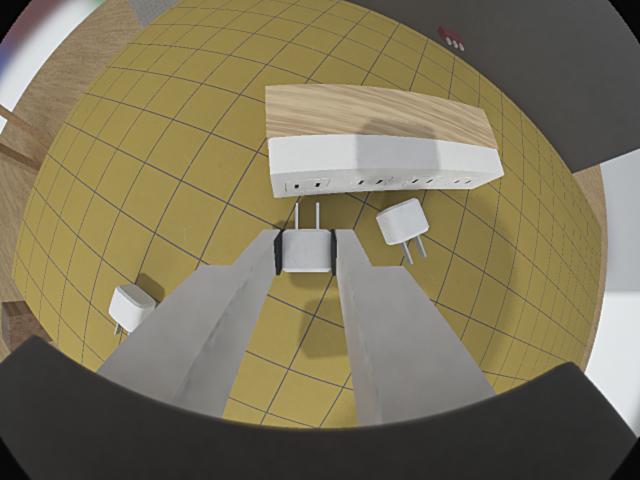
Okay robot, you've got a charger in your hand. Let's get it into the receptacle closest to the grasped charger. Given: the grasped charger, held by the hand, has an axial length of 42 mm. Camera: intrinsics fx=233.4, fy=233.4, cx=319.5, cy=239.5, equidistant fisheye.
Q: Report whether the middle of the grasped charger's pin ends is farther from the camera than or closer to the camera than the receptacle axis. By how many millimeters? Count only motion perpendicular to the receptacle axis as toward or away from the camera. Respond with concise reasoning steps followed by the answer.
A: Tip at (307, 203), receptacle at (307, 185)
Gap along the axis ≈ 8.9 mm
Pushed straight in, it lands at (306, 190)
Its miss has a component of 4.6 px farther from the camera
Scale that way ≈ 0.5 px/mm
Offset = 4.6 / 0.5 = 9.2 mm
Answer: 9.2 mm farther
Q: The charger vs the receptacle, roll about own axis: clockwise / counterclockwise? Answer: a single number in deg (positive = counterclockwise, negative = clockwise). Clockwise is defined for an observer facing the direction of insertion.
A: 8
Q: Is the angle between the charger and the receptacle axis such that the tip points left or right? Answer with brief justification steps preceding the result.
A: Tip at (307, 203)
30 mm back along its center line: (307, 251)
If it were straight, that would be at (313, 251)
The difference has a component of 5.9 px left
At about 1.64 px/mm, that's 5.9 / 1.64 = 3.6 mm
Its rear end leans asin(3.6 / 30) = 7° that way, so its tip points right
Answer: Right
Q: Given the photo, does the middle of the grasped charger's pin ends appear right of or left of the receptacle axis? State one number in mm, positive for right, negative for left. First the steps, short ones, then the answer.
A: Tip at (307, 203), receptacle at (307, 185)
Gap along the axis ≈ 8.9 mm
Pushed straight in, it lands at (306, 190)
Its miss has a component of 1.8 px left
Scale that way ≈ 1.62 px/mm
Offset = 1.8 / 1.62 = 1.1 mm
Answer: -1.1
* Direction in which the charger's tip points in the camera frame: [0.00, -0.99, 0.11]
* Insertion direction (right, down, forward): [-0.12, -0.99, 0.09]
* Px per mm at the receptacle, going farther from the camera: 0.5
